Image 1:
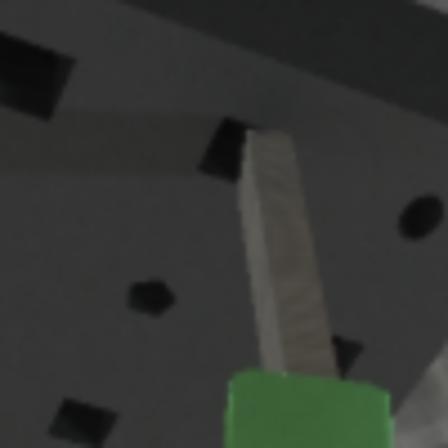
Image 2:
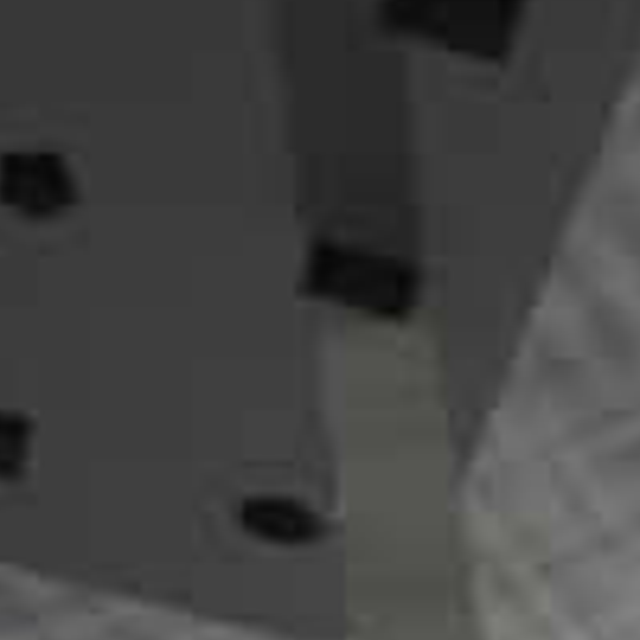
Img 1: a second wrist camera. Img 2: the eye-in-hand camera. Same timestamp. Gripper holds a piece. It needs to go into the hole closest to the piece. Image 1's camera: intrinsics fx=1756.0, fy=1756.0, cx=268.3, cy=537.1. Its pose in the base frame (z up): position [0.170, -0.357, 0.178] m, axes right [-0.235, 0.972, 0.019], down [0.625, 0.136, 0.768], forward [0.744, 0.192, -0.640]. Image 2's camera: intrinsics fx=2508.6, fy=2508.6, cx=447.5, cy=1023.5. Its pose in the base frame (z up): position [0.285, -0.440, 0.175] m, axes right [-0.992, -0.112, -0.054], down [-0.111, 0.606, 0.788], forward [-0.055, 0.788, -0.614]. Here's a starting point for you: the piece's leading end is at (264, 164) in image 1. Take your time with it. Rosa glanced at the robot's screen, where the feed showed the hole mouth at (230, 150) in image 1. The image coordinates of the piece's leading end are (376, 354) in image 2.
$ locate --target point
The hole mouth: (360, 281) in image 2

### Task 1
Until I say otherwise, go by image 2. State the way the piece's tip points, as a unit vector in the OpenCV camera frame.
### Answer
[-0.11, -0.81, 0.57]
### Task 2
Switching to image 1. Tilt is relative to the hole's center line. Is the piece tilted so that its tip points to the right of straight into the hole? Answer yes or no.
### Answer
no
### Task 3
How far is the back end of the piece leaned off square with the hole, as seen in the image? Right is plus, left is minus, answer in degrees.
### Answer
4°
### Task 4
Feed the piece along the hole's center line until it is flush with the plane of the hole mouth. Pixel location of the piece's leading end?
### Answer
(263, 144)
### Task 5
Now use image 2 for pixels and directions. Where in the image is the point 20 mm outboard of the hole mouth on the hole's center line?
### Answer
(338, 462)
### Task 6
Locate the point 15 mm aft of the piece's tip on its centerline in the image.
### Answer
(397, 498)
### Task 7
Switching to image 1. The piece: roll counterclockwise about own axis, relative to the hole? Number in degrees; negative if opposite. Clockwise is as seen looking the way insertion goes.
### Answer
17
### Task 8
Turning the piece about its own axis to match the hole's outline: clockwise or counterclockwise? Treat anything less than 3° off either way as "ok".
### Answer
Clockwise
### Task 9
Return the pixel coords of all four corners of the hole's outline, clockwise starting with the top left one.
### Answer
(224, 115), (265, 130), (236, 184), (195, 170)
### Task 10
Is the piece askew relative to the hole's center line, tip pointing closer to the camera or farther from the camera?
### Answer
Farther
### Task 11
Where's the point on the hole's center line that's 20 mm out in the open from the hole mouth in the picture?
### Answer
(231, 273)
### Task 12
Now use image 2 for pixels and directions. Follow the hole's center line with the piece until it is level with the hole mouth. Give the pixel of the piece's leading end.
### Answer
(379, 323)
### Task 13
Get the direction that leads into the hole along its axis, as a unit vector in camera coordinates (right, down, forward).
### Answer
[0.05, -0.79, 0.61]
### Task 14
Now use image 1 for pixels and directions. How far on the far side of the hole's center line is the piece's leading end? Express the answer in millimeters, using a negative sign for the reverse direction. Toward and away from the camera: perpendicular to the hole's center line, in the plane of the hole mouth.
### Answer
-1
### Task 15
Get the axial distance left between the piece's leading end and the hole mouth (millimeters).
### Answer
4
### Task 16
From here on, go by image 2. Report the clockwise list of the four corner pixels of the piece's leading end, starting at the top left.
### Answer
(321, 331), (430, 324), (429, 376), (322, 383)
